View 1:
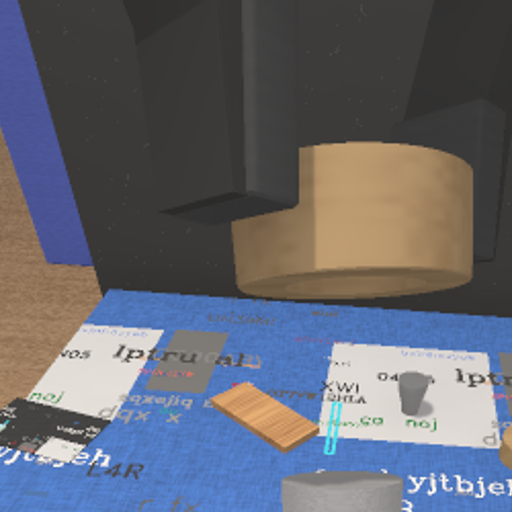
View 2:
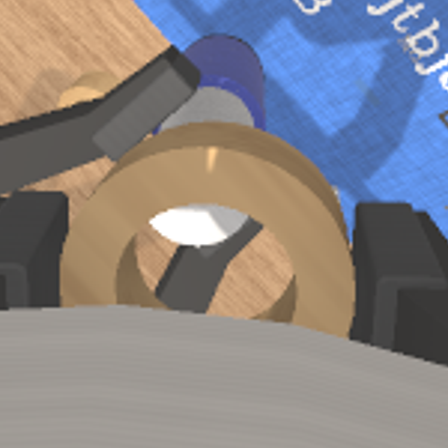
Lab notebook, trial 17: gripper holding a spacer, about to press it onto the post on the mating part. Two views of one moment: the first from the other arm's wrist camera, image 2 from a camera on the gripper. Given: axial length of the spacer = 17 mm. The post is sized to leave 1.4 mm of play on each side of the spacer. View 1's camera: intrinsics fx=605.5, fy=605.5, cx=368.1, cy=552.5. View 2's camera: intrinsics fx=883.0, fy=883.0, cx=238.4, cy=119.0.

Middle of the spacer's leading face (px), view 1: (355, 286)
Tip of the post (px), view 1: (342, 479)
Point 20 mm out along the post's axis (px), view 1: (341, 370)
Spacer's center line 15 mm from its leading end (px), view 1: (351, 195)
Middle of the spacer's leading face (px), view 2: (216, 249)
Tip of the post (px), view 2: (196, 191)
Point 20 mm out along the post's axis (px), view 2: (189, 225)
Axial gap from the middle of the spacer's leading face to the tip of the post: 35.1 mm
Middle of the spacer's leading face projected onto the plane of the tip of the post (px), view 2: (223, 184)
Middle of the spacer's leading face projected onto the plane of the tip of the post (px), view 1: (356, 475)

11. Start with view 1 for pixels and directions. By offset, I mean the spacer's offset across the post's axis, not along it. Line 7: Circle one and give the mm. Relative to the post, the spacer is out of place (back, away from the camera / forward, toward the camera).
Back, away from the camera, 5.0 mm

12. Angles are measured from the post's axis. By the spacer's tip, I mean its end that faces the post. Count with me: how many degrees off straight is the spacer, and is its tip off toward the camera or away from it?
2 degrees, away from the camera.

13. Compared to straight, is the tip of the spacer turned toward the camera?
No

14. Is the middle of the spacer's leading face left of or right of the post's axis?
Right
